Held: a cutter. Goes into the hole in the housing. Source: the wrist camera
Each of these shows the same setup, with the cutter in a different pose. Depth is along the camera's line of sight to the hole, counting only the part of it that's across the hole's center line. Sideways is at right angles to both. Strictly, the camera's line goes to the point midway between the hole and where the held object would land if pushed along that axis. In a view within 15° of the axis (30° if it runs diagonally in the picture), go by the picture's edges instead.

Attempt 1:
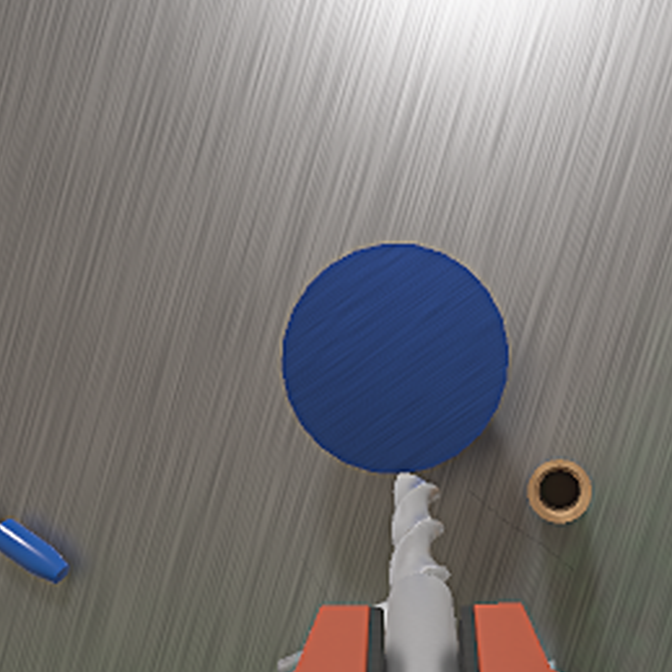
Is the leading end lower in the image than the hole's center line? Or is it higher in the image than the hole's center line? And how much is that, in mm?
Higher, 1.0 mm

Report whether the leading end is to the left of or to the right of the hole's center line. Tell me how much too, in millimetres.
Left, 26.6 mm
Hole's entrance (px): (559, 491)
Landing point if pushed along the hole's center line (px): (436, 486)

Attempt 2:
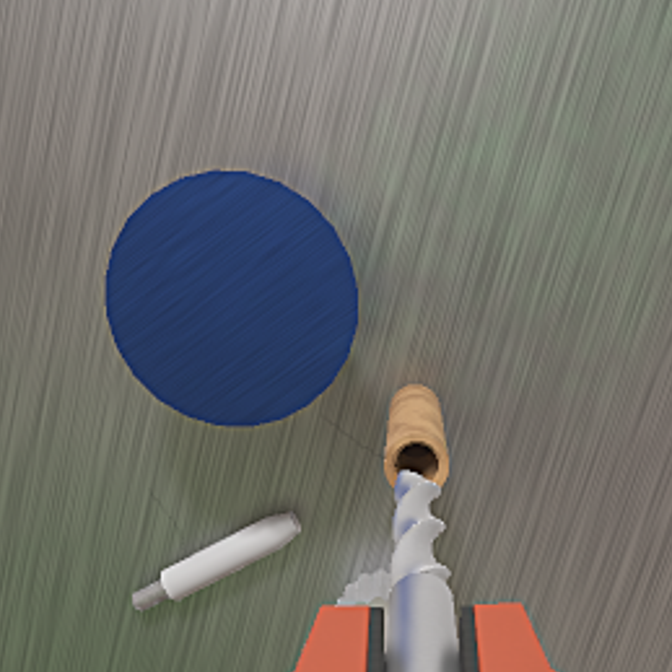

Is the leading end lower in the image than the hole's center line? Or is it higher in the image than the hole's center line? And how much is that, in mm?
Higher, 1.4 mm

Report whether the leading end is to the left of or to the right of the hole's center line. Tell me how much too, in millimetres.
0.0 mm
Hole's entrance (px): (416, 465)
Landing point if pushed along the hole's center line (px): (416, 459)

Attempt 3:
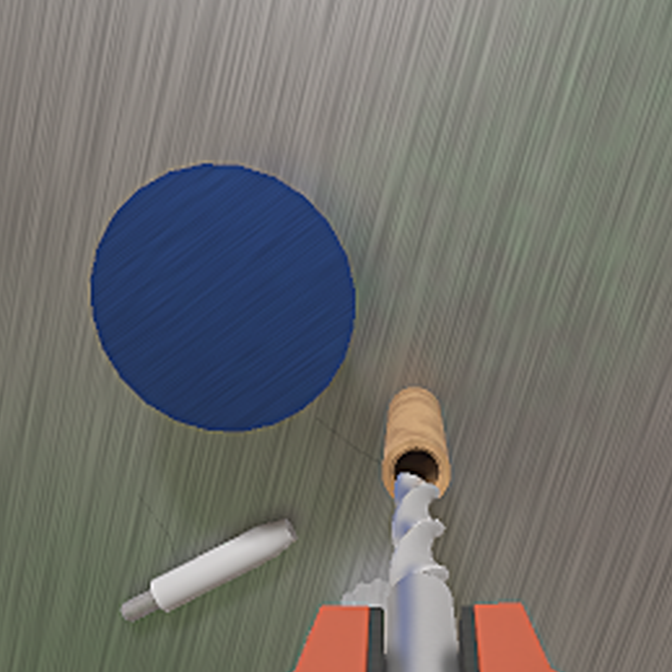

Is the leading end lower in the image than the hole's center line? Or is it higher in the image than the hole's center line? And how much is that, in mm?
0.0 mm

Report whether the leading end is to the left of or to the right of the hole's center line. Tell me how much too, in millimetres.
0.0 mm
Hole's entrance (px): (416, 473)
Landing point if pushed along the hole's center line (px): (416, 473)

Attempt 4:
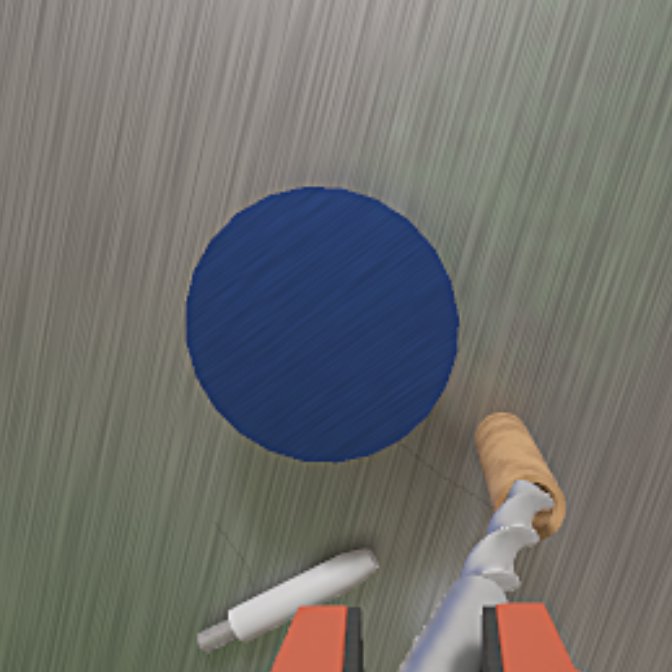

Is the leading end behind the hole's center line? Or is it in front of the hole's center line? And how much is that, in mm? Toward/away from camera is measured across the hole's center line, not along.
In front, 3.5 mm

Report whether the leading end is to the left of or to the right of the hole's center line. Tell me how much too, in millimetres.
Right, 1.4 mm
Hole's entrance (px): (530, 509)
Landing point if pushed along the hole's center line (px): (530, 490)

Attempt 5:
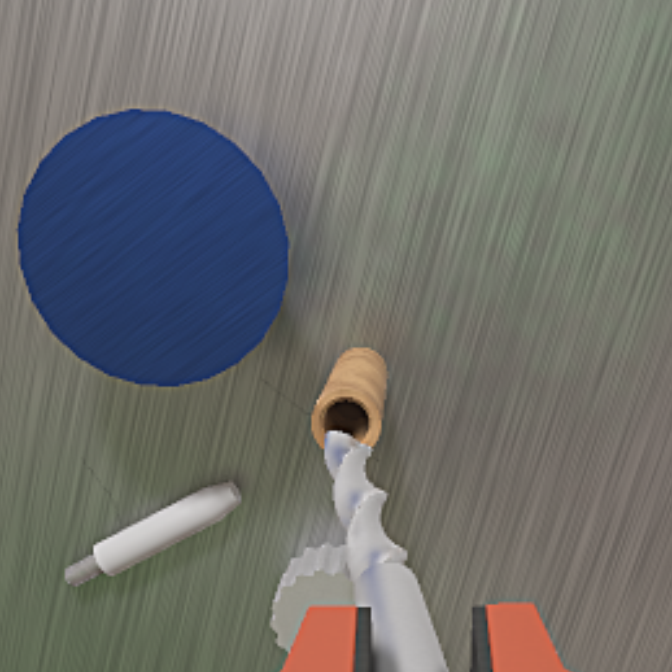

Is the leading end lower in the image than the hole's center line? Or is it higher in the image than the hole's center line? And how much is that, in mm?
Lower, 1.6 mm

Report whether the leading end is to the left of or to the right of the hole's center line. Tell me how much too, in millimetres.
Right, 0.6 mm
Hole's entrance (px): (346, 424)
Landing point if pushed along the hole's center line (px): (349, 431)

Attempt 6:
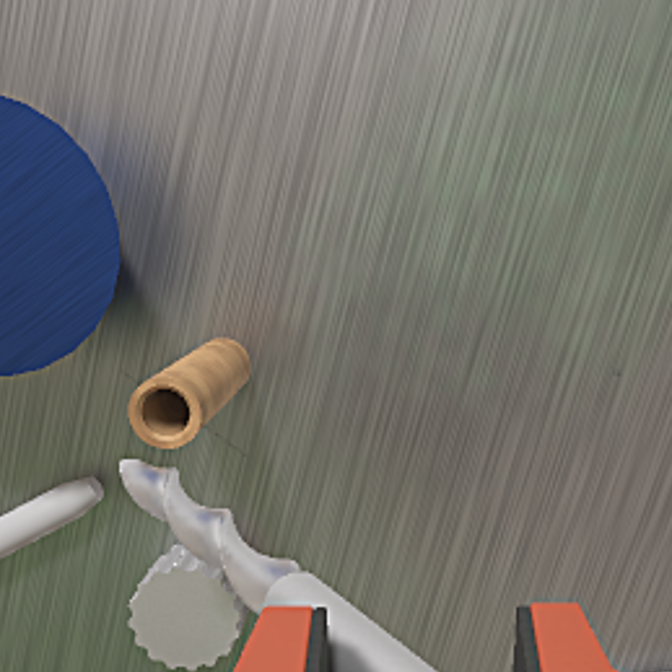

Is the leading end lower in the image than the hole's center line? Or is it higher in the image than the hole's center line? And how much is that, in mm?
Lower, 7.0 mm

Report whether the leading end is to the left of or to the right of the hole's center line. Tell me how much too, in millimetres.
Left, 0.6 mm
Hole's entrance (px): (164, 413)
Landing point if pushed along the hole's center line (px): (164, 450)

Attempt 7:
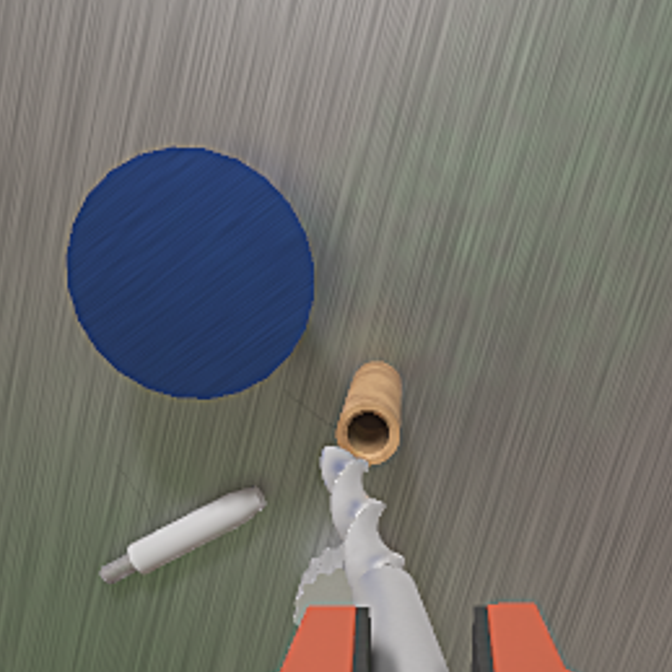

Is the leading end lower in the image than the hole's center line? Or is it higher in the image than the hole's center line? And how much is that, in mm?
Higher, 1.4 mm

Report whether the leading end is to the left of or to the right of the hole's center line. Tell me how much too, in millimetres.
Left, 3.5 mm
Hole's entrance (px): (368, 434)
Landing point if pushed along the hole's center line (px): (351, 428)

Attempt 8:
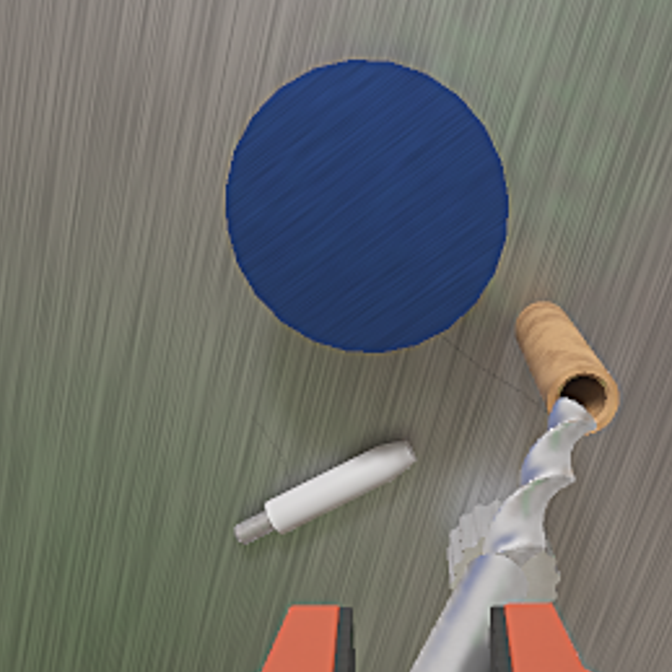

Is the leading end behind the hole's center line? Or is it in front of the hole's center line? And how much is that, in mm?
In front, 1.8 mm

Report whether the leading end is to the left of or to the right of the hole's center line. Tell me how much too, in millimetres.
Left, 2.3 mm
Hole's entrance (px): (583, 400)
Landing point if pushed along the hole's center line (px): (567, 398)
